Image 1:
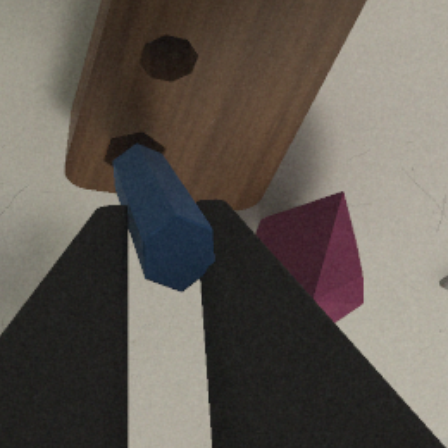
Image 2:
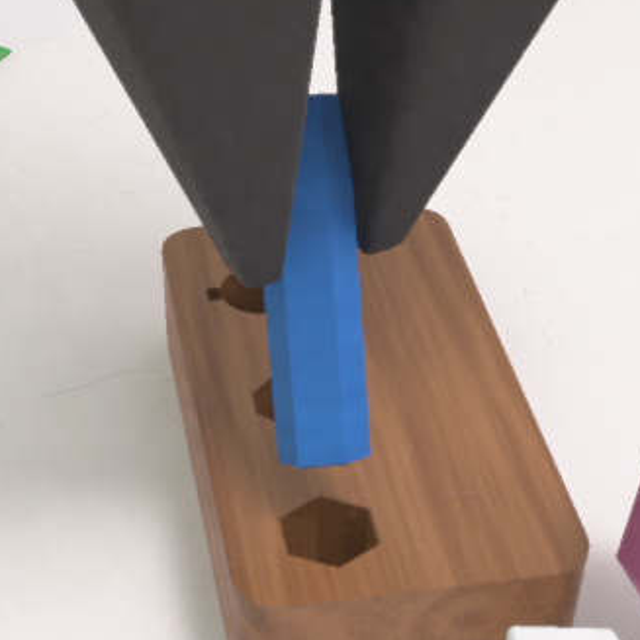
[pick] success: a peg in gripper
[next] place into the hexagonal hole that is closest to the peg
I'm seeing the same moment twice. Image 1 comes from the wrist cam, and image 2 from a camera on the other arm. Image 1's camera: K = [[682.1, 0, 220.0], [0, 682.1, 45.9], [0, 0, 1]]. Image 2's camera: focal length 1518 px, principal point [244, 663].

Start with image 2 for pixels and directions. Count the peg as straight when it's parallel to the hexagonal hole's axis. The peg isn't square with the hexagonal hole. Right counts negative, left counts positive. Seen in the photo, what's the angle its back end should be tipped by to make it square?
-6.3°

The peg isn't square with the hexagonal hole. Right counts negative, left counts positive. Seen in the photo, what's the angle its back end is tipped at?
6.3°

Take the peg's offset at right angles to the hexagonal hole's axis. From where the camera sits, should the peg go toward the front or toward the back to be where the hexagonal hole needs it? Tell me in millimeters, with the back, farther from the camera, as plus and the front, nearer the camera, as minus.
-3.7 mm

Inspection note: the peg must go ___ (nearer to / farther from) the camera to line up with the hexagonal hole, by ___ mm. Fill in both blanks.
Nearer to, 3.7 mm

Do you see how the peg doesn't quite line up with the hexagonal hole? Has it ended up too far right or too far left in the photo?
It's ended up too far left.

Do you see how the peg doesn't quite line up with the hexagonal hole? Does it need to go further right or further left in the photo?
It needs to go further right.

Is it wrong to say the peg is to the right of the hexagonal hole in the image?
Yes

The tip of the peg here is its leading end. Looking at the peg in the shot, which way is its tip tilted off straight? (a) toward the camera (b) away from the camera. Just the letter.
a
